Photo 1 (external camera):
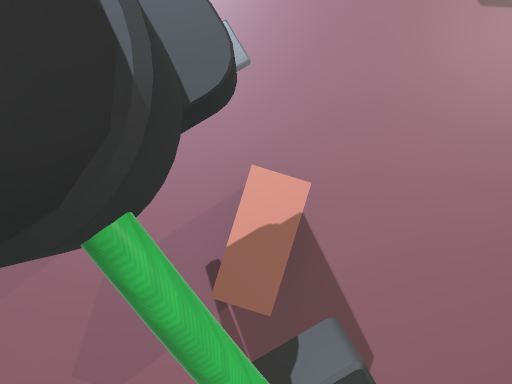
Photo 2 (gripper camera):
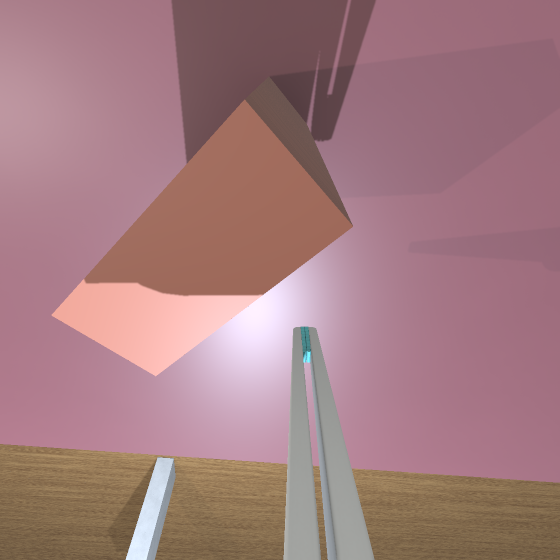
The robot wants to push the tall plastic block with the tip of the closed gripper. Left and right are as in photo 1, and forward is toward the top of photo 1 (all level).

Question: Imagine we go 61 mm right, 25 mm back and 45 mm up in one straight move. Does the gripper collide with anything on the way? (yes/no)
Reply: yes
